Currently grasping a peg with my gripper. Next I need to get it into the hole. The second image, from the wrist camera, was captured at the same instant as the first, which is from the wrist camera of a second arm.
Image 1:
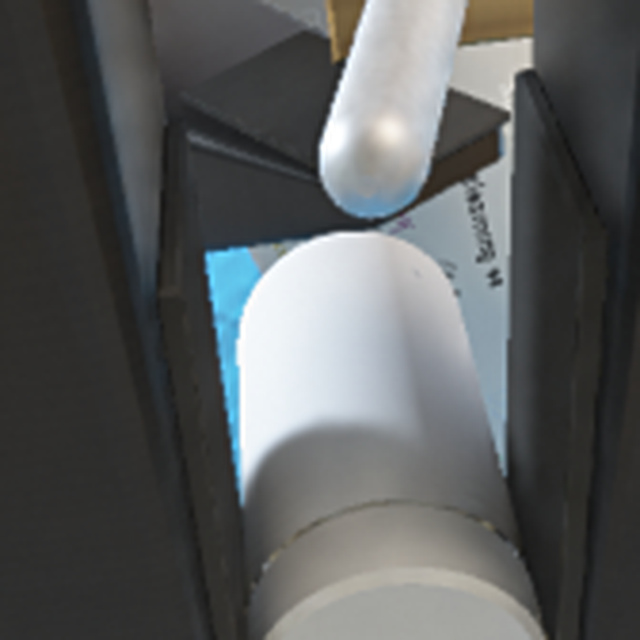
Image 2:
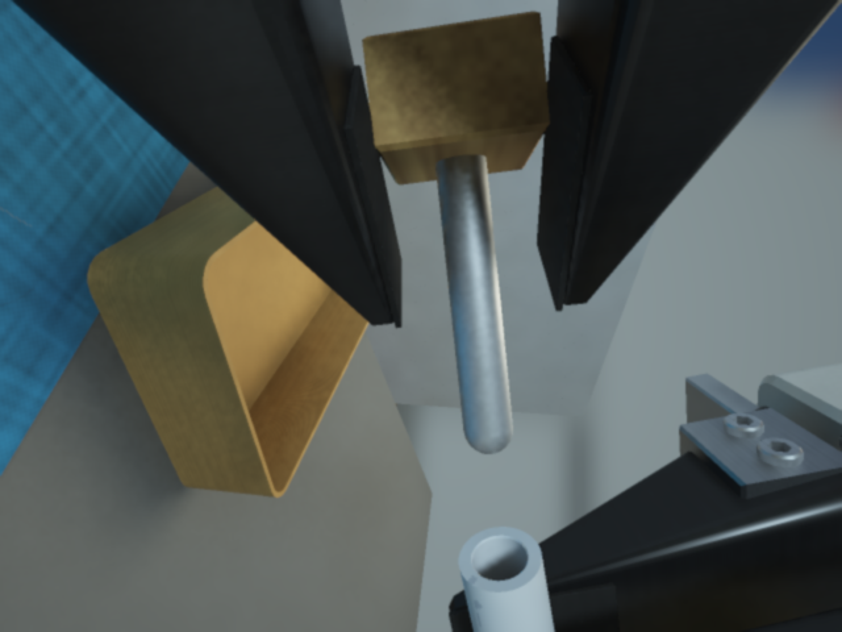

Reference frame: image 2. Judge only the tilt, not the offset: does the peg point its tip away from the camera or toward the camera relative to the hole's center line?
toward

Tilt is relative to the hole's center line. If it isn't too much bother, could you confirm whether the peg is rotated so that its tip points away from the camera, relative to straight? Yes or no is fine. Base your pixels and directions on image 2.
No

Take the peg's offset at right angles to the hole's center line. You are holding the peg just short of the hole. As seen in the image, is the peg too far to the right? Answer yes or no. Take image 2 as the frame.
Yes

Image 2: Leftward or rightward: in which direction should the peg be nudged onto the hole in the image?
Leftward

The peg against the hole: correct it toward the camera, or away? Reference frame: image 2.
toward the camera

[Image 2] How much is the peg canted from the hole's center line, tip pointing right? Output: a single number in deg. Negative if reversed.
-5

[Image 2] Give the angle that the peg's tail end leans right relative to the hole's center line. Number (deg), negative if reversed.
5
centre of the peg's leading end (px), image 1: [366, 186]
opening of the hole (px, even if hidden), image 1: [349, 342]
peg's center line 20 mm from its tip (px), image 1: [416, 8]
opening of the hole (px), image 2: [499, 556]
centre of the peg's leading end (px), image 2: [490, 452]
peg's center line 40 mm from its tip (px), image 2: [453, 97]
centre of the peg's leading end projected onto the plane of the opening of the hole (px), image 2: [507, 543]
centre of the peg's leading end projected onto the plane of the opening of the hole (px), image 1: [389, 306]
